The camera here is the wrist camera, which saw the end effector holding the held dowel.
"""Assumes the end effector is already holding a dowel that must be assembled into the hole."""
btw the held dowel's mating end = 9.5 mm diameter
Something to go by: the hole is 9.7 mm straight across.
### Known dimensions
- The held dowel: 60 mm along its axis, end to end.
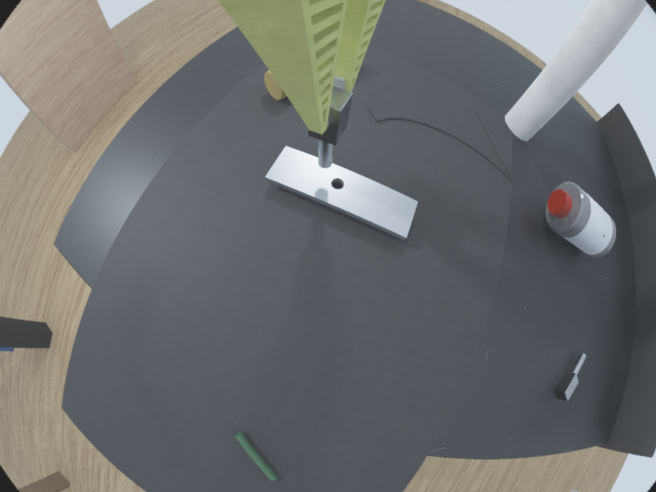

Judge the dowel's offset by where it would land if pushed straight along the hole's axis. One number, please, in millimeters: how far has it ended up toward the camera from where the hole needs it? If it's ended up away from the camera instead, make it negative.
-4 mm
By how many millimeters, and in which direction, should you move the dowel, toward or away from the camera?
4 mm toward the camera
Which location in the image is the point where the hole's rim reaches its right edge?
(344, 184)
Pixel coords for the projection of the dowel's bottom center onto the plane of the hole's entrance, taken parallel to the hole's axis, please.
(323, 176)
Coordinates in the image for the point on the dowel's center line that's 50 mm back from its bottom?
(330, 109)
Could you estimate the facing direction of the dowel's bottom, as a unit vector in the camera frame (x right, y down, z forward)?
[-0.08, 0.25, 0.96]
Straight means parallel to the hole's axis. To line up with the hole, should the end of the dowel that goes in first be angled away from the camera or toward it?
toward
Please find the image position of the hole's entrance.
(337, 183)
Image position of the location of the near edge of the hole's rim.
(336, 189)
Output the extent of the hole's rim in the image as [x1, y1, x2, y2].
[330, 178, 344, 189]
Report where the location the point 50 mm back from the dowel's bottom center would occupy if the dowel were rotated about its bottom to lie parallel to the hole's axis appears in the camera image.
(331, 108)
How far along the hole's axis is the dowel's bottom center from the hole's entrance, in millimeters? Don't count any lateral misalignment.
18 mm
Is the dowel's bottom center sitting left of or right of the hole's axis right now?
left
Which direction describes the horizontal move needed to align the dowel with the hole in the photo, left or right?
Right
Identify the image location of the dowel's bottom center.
(325, 162)
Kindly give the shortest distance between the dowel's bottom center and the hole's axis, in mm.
12 mm
